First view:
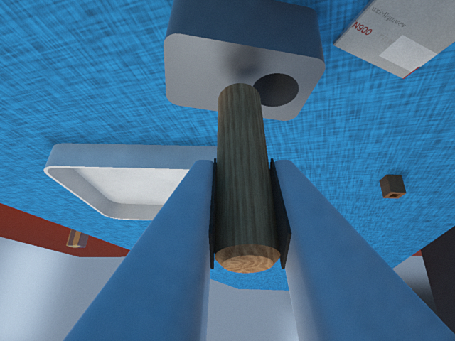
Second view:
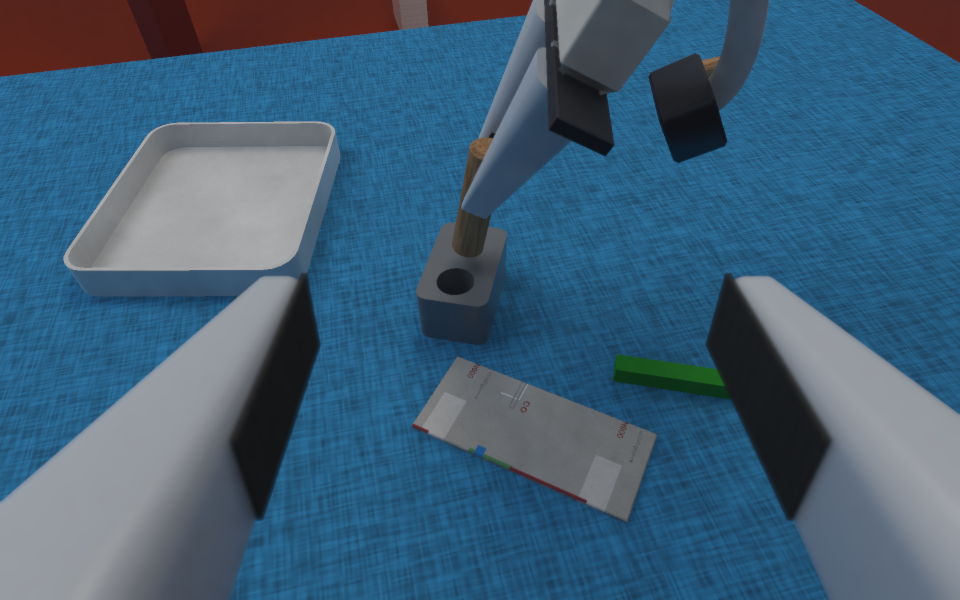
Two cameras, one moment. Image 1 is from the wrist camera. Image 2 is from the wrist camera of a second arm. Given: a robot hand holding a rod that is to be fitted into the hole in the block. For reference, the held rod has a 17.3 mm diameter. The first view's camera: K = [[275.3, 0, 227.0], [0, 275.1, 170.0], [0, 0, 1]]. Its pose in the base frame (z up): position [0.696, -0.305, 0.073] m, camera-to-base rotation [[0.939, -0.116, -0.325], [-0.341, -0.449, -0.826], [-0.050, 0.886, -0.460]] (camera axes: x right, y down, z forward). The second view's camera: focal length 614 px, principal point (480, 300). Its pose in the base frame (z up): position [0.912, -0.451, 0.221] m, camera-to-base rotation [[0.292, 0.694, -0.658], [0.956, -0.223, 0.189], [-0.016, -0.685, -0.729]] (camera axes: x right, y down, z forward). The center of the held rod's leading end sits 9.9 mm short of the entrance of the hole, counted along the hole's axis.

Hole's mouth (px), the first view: (274, 91)
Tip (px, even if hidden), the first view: (239, 98)
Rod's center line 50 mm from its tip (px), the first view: (244, 202)
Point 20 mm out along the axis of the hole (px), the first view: (276, 127)
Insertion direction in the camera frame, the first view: [0.05, -0.89, 0.46]
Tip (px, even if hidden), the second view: (467, 248)
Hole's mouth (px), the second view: (455, 281)
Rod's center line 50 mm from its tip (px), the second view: (481, 177)
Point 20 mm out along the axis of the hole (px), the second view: (453, 254)
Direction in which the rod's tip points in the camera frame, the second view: [-0.16, 0.63, 0.76]
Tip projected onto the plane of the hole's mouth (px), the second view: (467, 261)
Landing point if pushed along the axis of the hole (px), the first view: (239, 80)

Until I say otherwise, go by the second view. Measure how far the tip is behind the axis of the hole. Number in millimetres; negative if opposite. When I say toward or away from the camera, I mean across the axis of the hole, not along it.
15

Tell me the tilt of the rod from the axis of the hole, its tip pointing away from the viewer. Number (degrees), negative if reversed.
4

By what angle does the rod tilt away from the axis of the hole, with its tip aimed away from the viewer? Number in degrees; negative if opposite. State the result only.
4

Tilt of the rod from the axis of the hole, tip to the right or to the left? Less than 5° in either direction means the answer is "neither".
Left

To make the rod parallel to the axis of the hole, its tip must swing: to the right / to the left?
Right
